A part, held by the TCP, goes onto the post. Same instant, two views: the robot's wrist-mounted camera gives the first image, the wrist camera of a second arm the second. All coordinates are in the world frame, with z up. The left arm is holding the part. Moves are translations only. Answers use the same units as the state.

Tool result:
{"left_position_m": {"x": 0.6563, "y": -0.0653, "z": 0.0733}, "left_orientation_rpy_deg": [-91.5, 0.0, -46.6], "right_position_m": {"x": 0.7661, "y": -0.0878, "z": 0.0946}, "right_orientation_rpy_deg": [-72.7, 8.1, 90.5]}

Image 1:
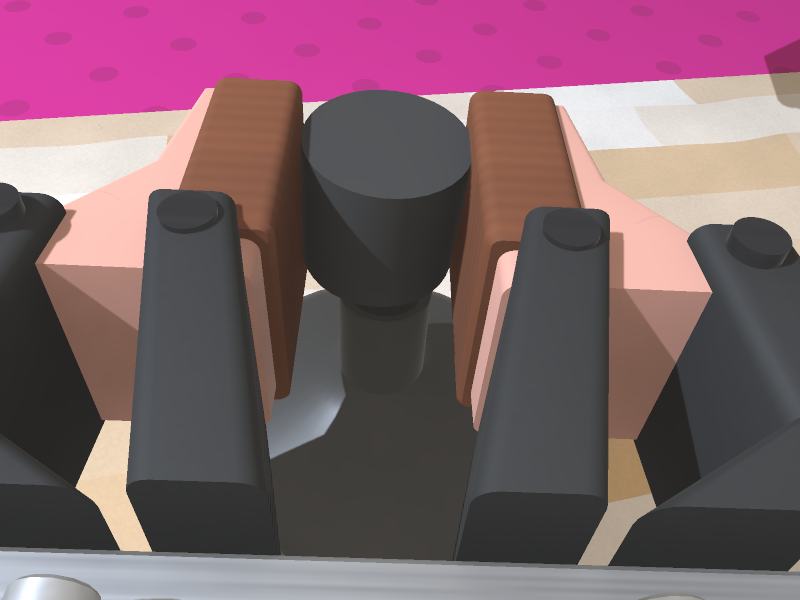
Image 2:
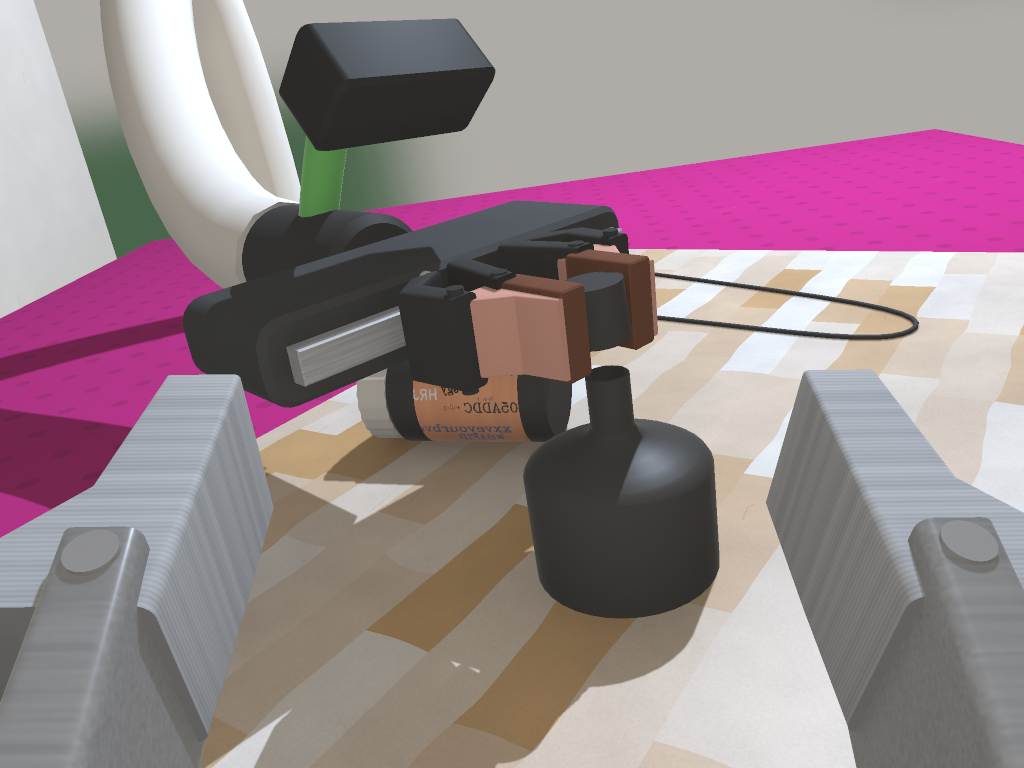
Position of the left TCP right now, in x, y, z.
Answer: {"x": 0.6563, "y": -0.0653, "z": 0.0733}

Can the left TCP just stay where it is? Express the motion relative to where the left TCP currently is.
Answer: {"x": 0.0000, "y": 0.0000, "z": 0.0000}
